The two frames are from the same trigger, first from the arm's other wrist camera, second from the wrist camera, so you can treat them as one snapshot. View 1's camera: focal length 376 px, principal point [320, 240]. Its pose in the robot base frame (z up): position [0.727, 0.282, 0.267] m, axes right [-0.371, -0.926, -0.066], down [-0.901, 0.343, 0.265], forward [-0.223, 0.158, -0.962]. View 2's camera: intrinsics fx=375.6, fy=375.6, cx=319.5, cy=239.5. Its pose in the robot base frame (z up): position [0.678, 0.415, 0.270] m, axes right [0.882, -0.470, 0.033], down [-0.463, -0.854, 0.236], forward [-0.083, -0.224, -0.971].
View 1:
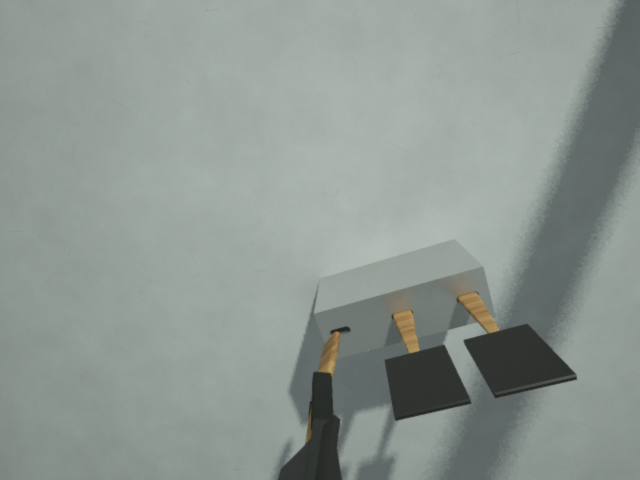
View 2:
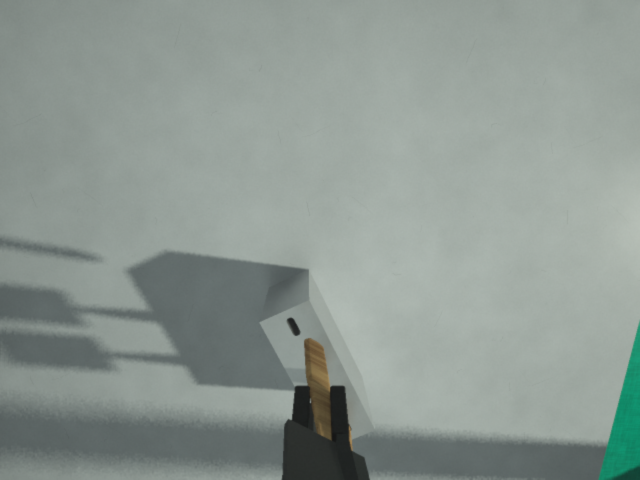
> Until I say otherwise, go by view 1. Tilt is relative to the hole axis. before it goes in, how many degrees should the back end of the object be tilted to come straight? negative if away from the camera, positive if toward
-2°

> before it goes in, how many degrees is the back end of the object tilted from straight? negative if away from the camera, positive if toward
+2°

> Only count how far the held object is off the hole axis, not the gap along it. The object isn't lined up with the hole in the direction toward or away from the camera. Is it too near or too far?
Too near

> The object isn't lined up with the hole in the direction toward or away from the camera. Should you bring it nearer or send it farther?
Farther

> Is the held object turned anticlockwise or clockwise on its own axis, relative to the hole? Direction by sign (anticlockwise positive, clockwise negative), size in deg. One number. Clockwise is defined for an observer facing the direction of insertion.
34

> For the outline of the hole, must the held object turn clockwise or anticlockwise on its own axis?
Clockwise

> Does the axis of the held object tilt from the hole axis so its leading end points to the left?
No

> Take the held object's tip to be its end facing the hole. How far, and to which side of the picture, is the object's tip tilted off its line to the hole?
4° to the right

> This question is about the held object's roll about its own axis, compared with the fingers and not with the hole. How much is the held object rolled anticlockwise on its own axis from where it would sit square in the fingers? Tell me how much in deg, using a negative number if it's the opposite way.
-31

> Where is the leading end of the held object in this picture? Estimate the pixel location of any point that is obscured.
[333, 336]

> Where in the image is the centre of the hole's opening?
[340, 331]

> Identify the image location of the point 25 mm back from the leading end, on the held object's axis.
[327, 361]

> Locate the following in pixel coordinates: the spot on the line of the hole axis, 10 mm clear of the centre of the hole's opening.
[339, 340]

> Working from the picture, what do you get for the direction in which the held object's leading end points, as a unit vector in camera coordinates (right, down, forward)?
[0.14, -0.22, 0.97]

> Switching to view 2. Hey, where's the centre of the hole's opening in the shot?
[293, 326]

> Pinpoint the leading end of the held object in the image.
[313, 341]

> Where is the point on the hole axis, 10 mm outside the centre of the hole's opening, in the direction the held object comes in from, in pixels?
[292, 334]

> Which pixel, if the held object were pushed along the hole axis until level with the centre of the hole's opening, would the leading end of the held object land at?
[312, 319]

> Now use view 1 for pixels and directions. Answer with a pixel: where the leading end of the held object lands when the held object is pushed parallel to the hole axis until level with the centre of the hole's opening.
[334, 313]
